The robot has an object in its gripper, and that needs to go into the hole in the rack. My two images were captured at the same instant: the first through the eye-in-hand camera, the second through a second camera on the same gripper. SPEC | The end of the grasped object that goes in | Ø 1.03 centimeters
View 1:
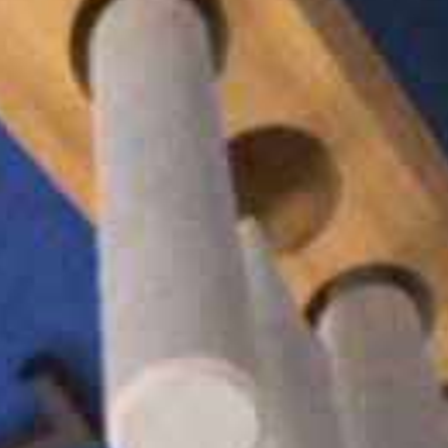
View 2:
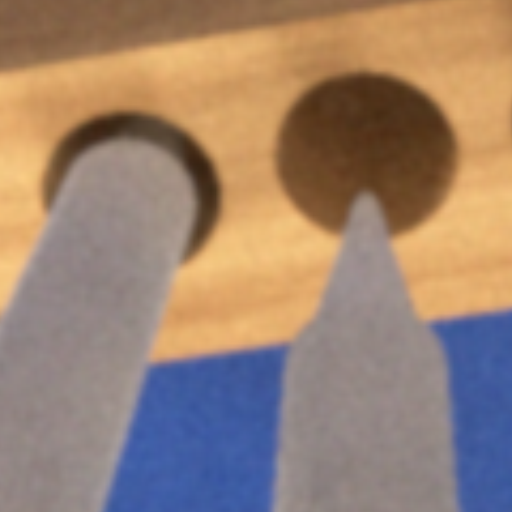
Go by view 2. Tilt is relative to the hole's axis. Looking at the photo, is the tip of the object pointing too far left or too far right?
It's pointing too far left.
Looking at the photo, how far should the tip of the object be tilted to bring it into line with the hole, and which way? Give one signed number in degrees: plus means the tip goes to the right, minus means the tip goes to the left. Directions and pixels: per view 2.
3°
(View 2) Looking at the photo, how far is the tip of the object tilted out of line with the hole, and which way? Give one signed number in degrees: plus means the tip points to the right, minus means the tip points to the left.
-3°
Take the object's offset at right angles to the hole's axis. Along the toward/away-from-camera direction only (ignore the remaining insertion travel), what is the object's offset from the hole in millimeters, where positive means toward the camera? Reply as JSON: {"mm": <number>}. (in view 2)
{"mm": -2.7}
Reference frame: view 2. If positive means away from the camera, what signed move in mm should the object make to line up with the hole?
-2.7 mm
